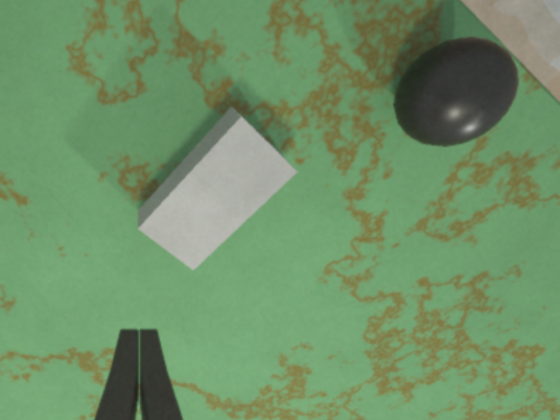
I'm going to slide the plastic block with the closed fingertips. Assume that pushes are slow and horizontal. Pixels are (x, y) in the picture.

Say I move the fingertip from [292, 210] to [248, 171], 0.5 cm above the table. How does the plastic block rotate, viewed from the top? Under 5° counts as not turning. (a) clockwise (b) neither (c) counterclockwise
c
